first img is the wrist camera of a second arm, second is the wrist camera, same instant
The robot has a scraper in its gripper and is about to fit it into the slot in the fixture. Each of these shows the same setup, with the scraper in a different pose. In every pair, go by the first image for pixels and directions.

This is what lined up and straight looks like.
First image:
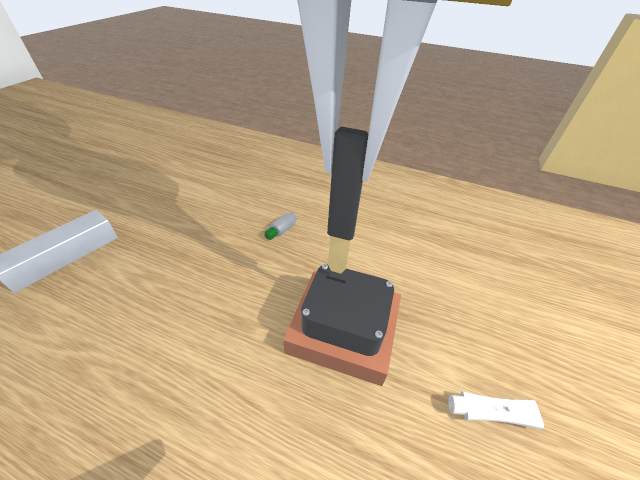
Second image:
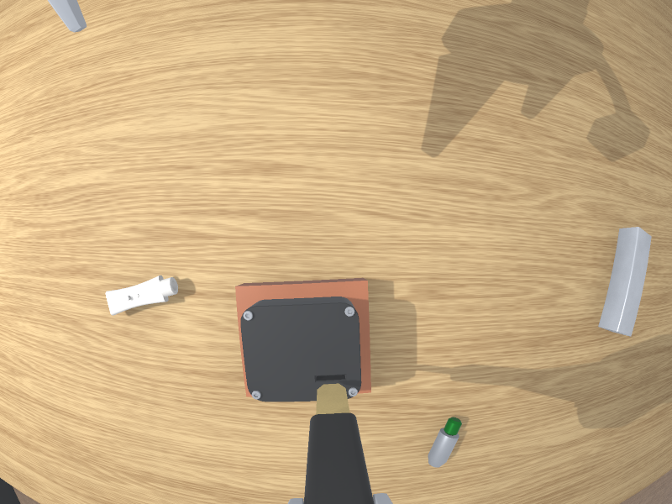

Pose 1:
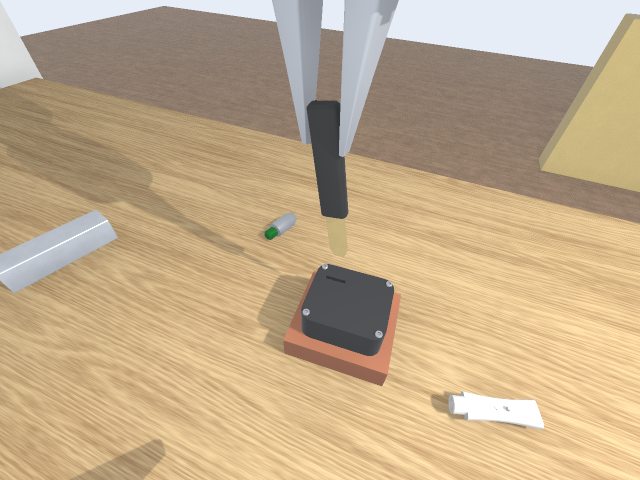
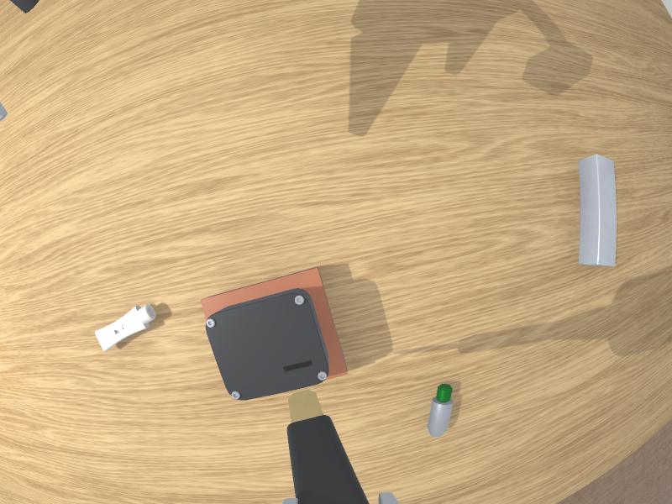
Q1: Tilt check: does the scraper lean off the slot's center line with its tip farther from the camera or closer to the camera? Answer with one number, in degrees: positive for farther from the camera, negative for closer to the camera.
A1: -2

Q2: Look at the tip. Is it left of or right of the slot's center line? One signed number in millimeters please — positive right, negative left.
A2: 1.1

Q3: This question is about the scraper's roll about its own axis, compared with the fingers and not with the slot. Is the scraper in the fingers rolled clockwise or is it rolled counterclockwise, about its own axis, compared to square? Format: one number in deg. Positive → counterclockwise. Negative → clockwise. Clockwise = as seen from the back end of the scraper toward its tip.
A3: 10

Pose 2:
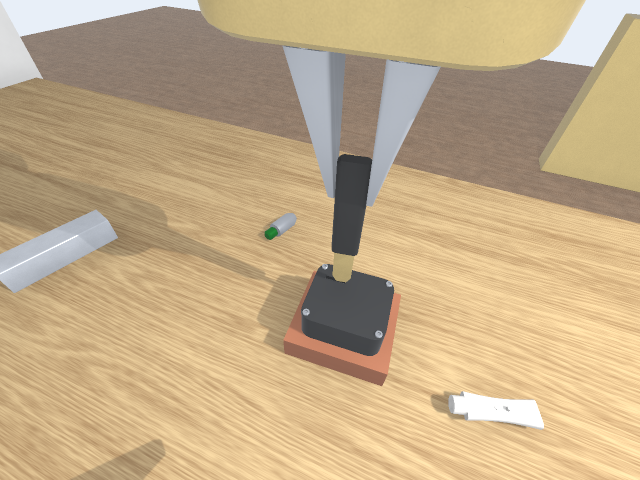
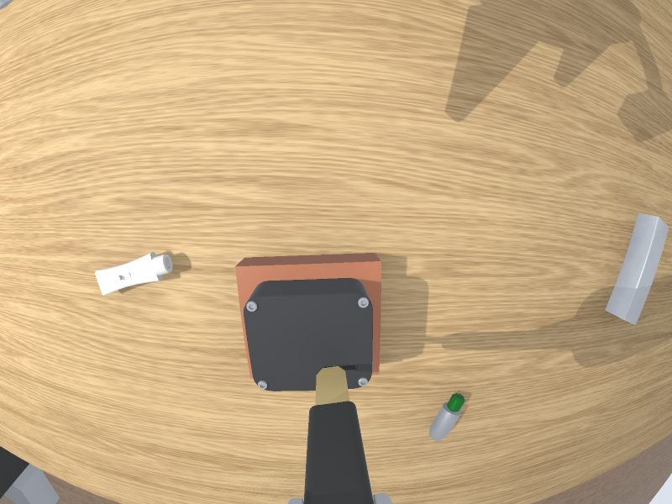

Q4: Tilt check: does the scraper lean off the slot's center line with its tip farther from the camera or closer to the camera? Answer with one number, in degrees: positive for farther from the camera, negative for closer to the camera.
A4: 6

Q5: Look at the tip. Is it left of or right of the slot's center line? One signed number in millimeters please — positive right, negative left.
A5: 5.2

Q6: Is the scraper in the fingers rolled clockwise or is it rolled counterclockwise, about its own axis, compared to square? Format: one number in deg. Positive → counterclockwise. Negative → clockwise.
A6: 6

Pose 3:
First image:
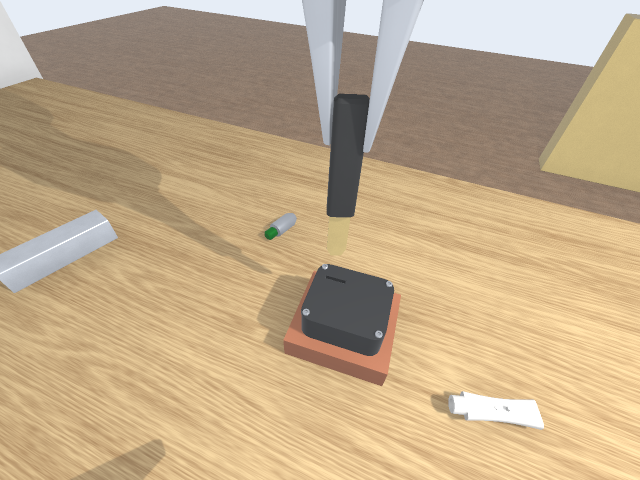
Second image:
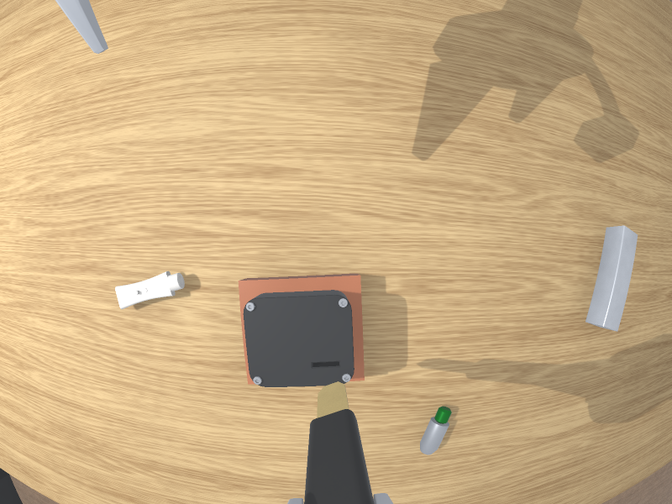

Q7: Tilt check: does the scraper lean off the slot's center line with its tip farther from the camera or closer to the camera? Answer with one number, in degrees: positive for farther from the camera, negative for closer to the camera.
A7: 0

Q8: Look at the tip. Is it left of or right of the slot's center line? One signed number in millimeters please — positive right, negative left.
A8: -2.1

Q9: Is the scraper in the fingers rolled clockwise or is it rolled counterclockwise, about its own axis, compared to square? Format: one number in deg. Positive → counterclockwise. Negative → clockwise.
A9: 18

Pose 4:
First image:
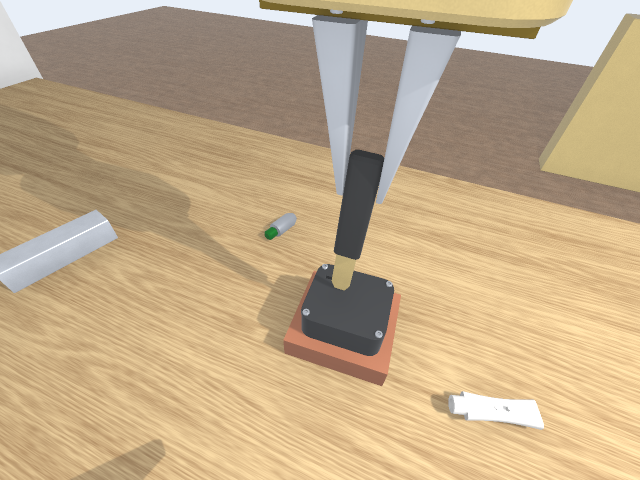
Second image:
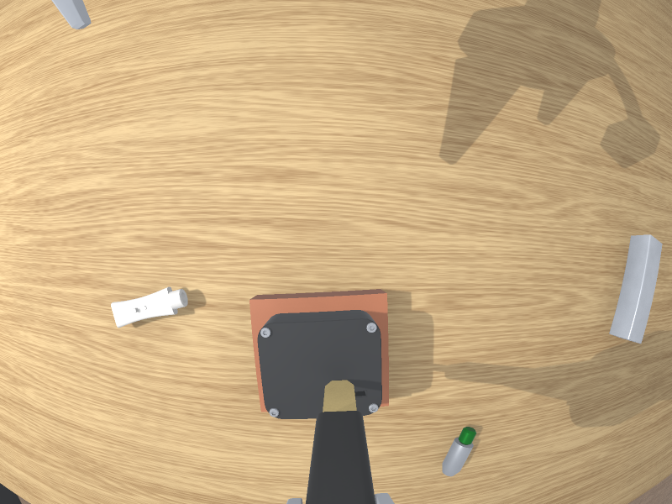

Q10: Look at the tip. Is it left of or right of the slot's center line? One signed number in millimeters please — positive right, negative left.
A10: 4.7

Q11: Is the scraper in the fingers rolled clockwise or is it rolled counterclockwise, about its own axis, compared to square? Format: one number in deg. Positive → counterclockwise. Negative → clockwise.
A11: 0

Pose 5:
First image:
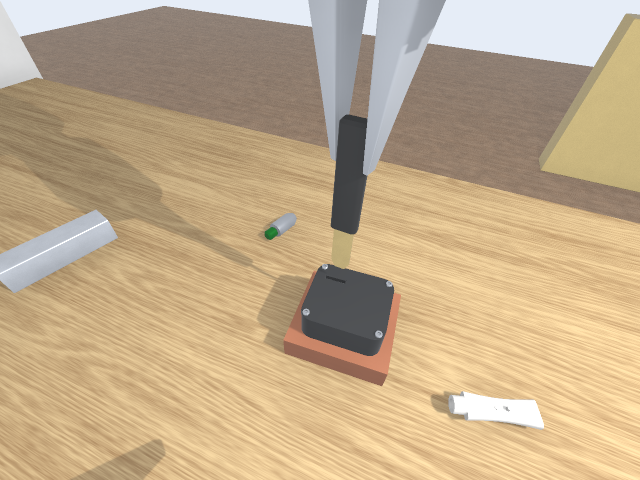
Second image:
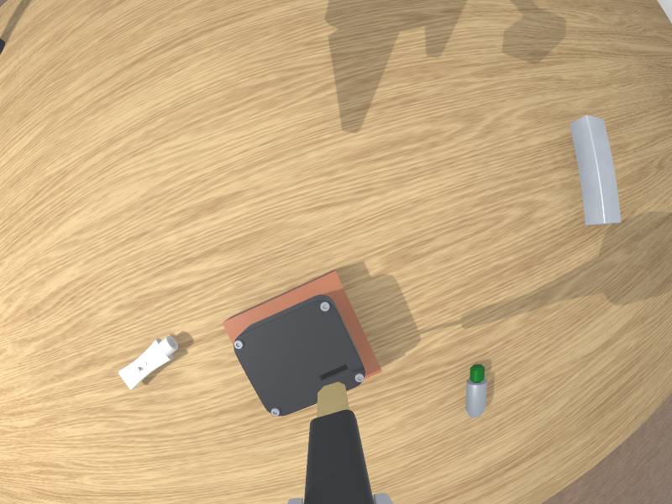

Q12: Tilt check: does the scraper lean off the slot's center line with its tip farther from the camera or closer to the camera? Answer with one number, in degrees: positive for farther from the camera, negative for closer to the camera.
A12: 0

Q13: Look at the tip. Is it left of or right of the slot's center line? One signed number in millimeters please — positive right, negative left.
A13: 2.2

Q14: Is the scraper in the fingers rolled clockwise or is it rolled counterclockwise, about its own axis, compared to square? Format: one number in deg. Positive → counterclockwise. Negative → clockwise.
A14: 15
